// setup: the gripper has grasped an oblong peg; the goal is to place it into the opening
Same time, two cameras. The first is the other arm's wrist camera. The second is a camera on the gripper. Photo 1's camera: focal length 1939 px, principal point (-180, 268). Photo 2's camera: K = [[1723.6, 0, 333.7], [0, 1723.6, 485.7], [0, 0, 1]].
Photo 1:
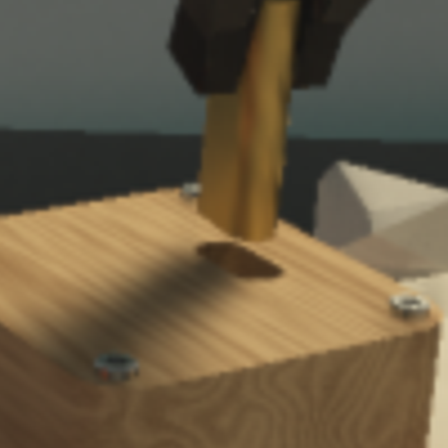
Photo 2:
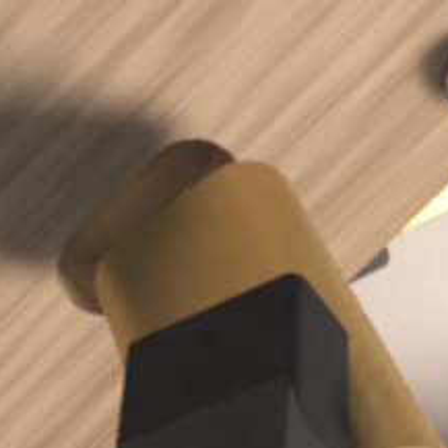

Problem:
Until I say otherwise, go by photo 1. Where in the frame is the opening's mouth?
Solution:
(238, 260)
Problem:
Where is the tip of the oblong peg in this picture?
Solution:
(235, 222)
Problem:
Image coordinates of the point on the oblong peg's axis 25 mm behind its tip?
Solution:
(252, 51)
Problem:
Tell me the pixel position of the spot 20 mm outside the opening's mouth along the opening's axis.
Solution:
(248, 124)
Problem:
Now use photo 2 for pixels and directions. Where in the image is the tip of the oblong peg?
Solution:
(195, 244)
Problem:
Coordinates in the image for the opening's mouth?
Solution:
(150, 229)
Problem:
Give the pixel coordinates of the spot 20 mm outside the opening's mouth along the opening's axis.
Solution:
(216, 375)
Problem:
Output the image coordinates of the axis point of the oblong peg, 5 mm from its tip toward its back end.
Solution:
(212, 280)
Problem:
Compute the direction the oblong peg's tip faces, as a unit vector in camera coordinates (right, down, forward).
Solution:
[-0.29, -0.59, 0.75]
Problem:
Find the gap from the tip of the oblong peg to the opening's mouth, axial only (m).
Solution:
0.0048 m
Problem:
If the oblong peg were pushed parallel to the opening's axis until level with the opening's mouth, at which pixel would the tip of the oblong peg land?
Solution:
(180, 212)
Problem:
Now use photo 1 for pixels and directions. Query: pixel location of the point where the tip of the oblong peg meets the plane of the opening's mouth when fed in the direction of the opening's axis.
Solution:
(233, 254)
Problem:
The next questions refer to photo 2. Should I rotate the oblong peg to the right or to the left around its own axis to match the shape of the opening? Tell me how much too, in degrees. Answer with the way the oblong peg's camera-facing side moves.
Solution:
Left, 9°
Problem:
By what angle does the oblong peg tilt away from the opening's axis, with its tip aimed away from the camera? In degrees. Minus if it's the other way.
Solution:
-1
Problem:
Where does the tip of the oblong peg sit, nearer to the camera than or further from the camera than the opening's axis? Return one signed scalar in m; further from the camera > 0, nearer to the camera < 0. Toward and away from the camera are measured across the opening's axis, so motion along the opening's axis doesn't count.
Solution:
-0.0002
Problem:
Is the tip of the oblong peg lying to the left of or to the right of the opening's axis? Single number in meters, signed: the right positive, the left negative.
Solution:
+0.0025
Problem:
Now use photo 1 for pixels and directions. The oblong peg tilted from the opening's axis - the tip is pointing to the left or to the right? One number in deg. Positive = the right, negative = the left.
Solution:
-1
